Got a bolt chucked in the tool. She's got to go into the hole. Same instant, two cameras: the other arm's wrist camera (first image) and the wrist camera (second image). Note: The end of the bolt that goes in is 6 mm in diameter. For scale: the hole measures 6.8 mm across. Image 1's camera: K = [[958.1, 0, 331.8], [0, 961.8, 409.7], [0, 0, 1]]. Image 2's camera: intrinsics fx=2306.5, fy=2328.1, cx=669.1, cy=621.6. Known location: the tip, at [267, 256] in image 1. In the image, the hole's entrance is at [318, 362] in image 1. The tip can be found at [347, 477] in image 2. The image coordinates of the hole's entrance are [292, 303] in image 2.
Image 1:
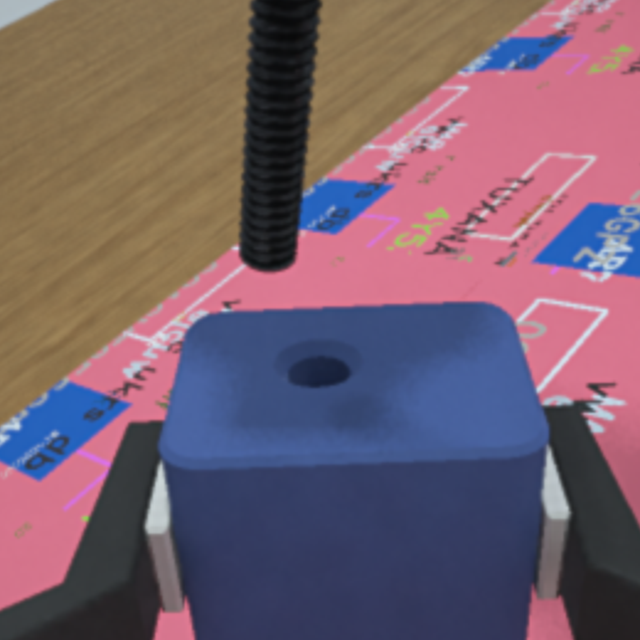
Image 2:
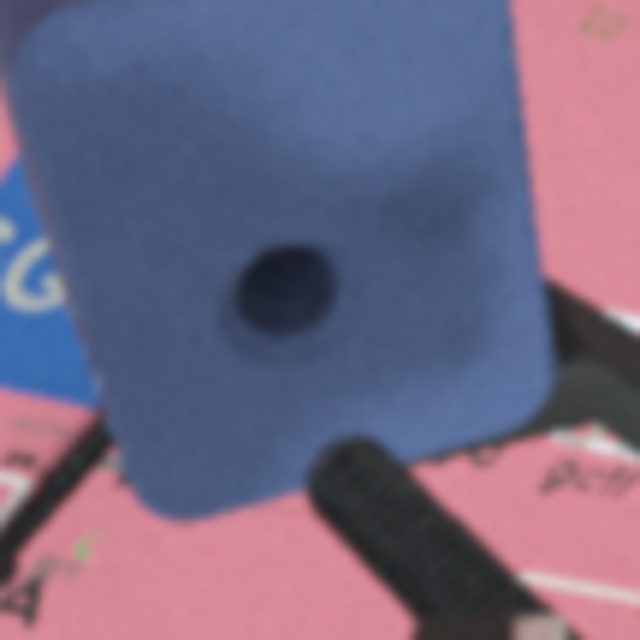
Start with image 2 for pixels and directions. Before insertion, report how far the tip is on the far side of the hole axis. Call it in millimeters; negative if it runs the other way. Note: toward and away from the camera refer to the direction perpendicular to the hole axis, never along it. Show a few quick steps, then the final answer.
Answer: Image 2: tip at [347, 477], hole at [292, 303]
Image 1: tip at [267, 256], hole at [318, 362]
Let g be the gap along the axis, d the offset away from image 2's camera, and s the offset to the right in image 2
s ≈ -1.4 mm
In image 2 it looks 10.6 mm out along the axis: 0.59 g + 0.81 d + 0.01 s = 10.6
In image 1 it looks 10.8 mm out along the axis: 0.84 g - 0.07 d - 0.53 s = 10.8
Solving: g = 12.3 mm, d = 4.1 mm
So: 4.1
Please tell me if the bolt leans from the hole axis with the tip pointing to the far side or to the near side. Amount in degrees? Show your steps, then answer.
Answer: Tip at [347, 477]
10 mm back along its center line: [419, 551]
If it were straight, that would be at [394, 582]
The difference has a component of 14.9 px to the near side
At about 13.02 px/mm, that's 14.9 / 13.02 = 1.1 mm
Its back end leans asin(1.1 / 10) = 6° that way, so its tip points to the far side
So: Far side, 6°
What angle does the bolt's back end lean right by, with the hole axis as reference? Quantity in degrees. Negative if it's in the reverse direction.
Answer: 12
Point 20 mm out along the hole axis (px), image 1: [307, 182]
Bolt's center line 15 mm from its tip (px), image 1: [277, 118]
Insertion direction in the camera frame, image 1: [0.04, 0.82, 0.58]
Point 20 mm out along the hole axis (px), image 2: [382, 496]
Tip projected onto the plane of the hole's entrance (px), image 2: [295, 362]
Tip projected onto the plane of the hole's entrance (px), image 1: [277, 361]
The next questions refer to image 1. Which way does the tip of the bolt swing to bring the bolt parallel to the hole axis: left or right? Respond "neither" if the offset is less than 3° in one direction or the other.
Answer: Right
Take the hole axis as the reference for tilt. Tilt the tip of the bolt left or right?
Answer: Right
